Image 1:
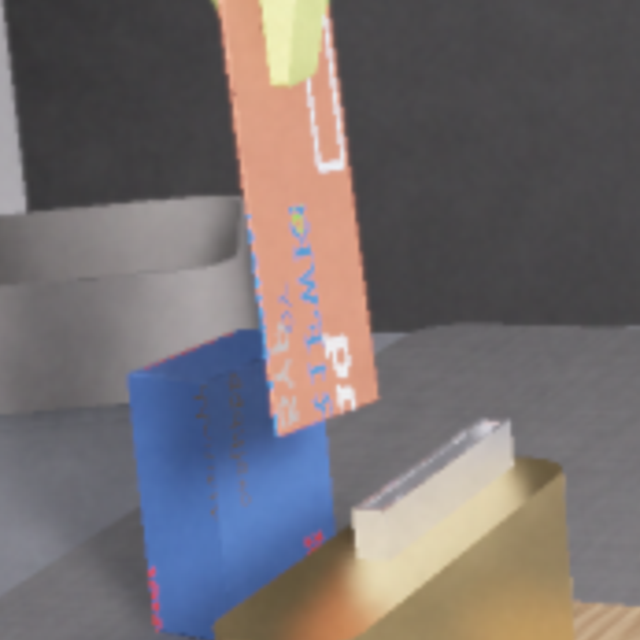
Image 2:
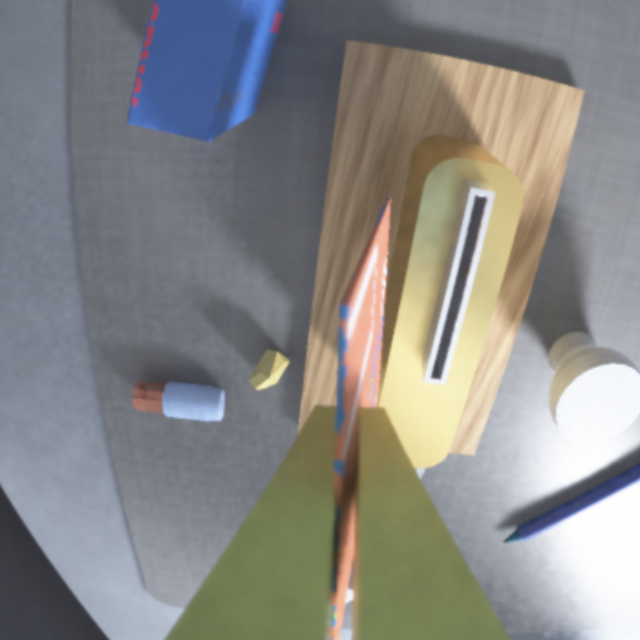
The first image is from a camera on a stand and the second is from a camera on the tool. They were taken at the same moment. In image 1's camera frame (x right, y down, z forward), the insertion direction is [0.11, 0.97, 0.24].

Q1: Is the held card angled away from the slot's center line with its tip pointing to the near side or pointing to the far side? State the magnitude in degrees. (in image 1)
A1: near side, 10 degrees
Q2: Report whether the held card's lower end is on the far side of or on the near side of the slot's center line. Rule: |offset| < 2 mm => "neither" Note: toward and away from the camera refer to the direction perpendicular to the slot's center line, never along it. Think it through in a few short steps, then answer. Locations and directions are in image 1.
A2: Image 1: tip at [329, 417], slot at [434, 462]
Image 2: tip at [382, 303], slot at [457, 294]
Let g be the gap along the axis, d the offset away from image 1's camera, and s the offset to the right in image 1
s ≈ -19.5 mm
In image 1 it looks 10.4 mm out along the axis: 0.96 g + 0.29 d + 0.01 s = 10.4
In image 2 it looks -4.2 mm out along the axis: 0.46 g - 0.89 d + 0.07 s = -4.2
Solving: g = 8.7 mm, d = 7.7 mm
Answer: far side
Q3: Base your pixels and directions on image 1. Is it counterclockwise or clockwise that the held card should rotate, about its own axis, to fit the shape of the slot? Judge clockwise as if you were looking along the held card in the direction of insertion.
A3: clockwise
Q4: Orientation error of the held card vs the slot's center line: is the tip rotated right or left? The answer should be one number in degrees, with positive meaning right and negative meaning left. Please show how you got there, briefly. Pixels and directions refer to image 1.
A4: Tip at [329, 417]
50 mm back along its center line: [296, 163]
If it were straight, that would be at [306, 166]
The difference has a component of 10.1 px left
At about 5.2 px/mm, that's 10.1 / 5.2 = 1.9 mm
Its rear end leans asin(1.9 / 50) = 2° that way, so its tip points right
Answer: +2
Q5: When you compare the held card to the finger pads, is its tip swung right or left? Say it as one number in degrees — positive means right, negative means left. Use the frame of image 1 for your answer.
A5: +6
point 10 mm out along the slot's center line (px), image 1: [430, 413]
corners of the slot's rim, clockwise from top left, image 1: [364, 507], [484, 421], [499, 421], [380, 508]
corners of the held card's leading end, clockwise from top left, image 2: [386, 203], [390, 203], [378, 393], [375, 393]
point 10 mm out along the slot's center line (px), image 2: [463, 311]
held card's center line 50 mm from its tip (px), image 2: [365, 392]
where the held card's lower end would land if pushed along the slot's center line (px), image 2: [381, 289]
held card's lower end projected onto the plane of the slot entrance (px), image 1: [333, 459]
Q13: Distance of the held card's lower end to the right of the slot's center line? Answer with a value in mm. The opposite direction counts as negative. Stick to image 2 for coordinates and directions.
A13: -20.0
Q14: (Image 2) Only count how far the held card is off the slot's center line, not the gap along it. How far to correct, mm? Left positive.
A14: -20.0 mm
